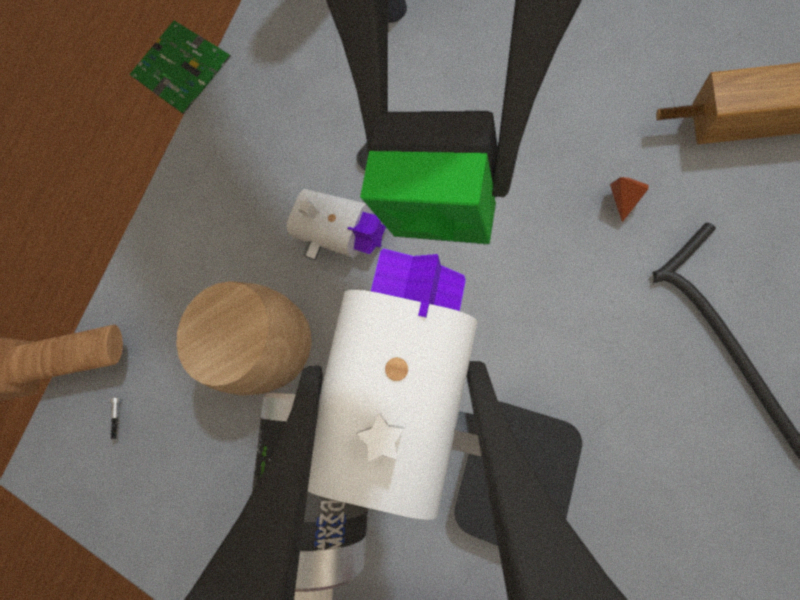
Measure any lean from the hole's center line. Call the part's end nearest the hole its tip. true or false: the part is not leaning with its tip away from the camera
false

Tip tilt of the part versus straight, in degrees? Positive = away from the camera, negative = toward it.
+4°

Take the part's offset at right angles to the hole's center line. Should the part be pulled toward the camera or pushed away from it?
pushed

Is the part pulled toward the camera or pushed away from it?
pulled

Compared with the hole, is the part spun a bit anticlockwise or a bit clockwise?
clockwise

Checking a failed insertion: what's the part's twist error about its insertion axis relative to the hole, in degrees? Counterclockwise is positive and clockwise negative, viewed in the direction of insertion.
-17°

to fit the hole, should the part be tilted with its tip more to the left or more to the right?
left

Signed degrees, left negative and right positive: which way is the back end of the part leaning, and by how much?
-2°
